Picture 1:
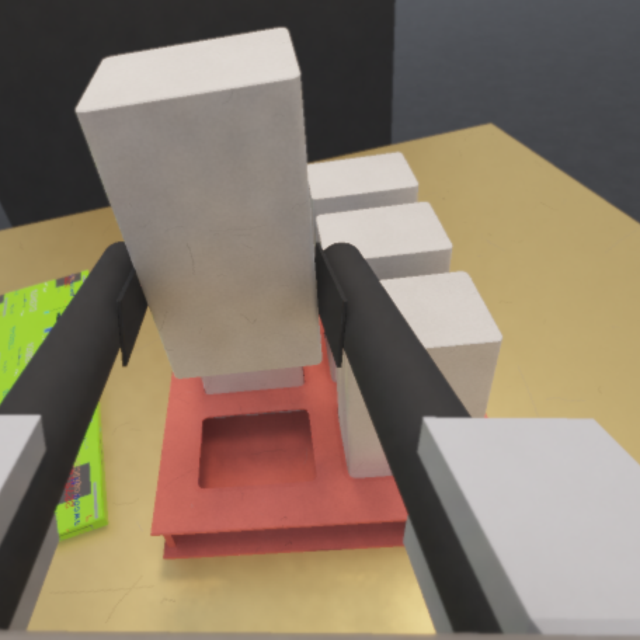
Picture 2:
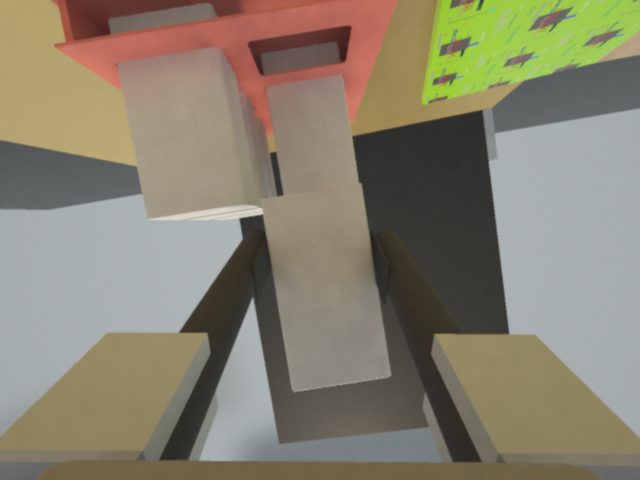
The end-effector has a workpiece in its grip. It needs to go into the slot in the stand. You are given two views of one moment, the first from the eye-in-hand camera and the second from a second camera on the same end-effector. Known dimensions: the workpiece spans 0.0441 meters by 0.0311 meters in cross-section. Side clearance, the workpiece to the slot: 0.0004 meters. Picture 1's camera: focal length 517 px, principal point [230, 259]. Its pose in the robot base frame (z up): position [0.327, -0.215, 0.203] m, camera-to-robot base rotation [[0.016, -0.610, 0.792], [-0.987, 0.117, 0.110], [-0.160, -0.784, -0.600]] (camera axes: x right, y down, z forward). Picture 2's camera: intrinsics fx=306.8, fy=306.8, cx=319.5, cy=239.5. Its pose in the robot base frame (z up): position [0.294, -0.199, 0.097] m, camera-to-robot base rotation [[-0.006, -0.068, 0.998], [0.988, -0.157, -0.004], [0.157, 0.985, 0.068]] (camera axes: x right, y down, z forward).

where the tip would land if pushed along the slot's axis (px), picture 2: [289, 54]

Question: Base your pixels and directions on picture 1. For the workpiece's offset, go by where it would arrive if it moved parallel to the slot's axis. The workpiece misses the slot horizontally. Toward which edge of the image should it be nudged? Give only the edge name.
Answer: left

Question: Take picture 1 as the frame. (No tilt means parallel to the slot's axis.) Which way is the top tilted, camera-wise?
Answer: Toward the camera.

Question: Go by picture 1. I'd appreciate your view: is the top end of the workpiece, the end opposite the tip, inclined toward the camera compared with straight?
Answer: Yes
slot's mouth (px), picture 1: [255, 445]

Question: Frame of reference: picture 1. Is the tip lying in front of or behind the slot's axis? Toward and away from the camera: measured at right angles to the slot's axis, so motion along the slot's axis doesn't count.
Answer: in front
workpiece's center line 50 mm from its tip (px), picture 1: [218, 201]
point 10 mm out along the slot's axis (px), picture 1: [251, 430]
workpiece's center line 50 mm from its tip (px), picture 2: [328, 298]
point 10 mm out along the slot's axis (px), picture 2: [305, 77]
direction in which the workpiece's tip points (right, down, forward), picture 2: [-0.16, -0.99, -0.03]
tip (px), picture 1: [246, 332]

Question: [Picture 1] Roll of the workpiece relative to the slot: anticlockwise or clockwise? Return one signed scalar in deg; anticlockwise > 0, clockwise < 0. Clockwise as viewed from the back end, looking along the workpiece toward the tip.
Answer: 1
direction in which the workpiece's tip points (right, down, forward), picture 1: [0.16, 0.76, 0.63]
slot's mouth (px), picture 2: [301, 55]
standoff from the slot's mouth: 65.2 mm
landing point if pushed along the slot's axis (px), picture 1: [269, 449]
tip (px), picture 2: [311, 195]

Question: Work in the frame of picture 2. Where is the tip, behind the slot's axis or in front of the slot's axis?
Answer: in front

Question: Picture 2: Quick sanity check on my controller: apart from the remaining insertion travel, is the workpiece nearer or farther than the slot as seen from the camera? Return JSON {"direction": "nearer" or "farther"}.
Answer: {"direction": "nearer"}
